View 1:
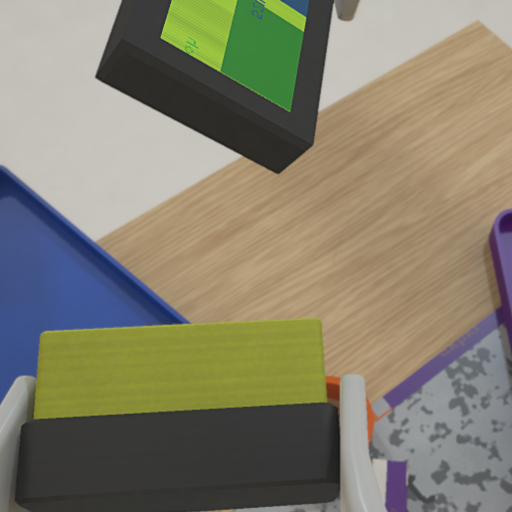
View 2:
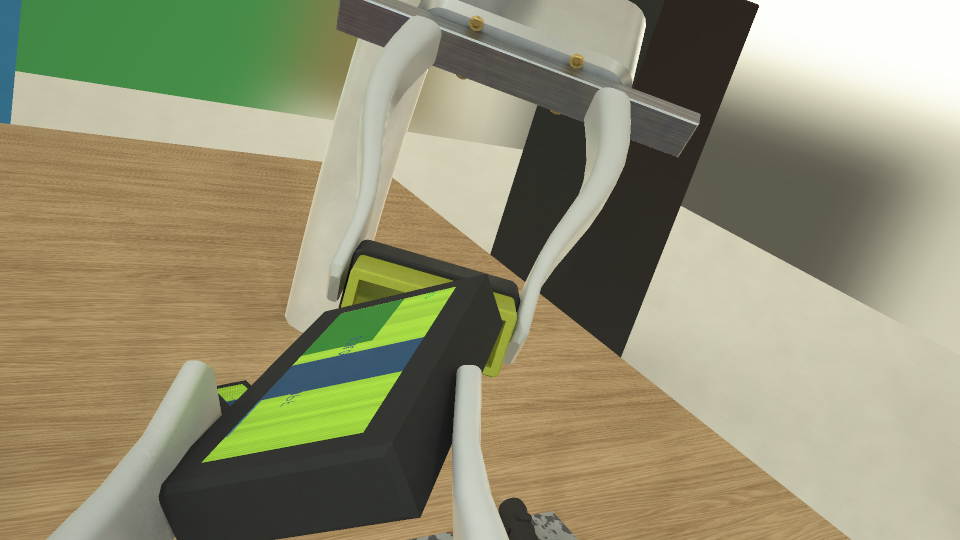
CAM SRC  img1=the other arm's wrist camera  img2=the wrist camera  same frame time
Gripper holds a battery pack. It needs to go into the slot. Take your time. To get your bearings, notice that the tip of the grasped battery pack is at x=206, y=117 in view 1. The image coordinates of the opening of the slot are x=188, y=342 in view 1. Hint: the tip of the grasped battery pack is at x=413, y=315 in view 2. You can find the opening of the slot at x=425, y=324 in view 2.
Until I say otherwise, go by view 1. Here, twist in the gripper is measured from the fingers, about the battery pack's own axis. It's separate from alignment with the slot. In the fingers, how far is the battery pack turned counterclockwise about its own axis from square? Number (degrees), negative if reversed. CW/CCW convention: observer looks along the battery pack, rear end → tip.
18
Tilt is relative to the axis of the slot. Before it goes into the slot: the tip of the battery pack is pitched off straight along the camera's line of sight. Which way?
Toward the lens
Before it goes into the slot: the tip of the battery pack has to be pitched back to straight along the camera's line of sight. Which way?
Away from the lens
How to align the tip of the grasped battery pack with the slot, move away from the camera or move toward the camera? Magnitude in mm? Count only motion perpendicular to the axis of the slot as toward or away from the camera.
13 mm away
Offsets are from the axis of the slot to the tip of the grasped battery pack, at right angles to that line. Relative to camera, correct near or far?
Far
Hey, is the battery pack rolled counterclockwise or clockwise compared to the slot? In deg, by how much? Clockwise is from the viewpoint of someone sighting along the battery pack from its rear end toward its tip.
34° counterclockwise
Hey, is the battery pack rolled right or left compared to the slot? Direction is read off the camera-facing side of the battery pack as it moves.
Right
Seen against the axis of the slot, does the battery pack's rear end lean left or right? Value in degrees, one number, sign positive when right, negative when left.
11
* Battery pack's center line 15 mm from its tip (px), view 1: x=222, y=50
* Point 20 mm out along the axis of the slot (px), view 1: x=189, y=226
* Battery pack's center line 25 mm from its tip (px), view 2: x=372, y=373
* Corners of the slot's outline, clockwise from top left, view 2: x=358, y=279, x=506, y=321, x=490, y=367, x=345, y=327
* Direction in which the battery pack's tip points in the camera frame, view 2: [0.19, -0.33, 0.93]
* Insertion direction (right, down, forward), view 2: [-0.01, -0.26, 0.97]
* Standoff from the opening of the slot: 33 mm
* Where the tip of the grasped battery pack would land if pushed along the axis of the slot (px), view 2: x=423, y=271
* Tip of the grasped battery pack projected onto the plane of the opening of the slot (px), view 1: x=208, y=312
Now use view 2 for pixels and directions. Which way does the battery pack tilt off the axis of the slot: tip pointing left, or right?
Right
